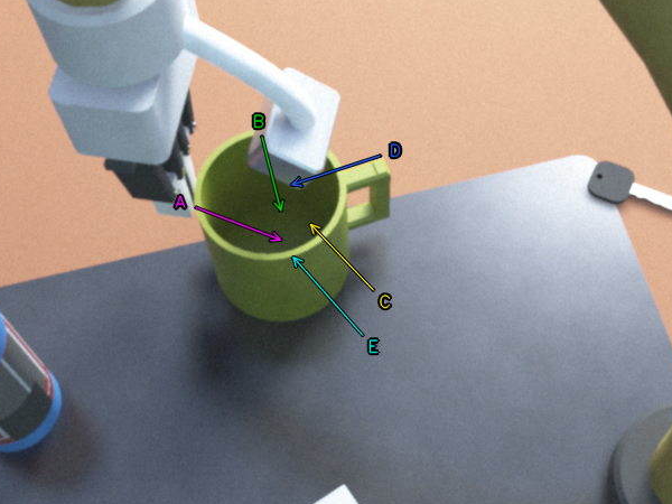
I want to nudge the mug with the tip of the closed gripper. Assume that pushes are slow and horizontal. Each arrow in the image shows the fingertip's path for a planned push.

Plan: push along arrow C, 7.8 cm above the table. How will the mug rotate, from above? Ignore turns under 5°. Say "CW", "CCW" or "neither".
neither
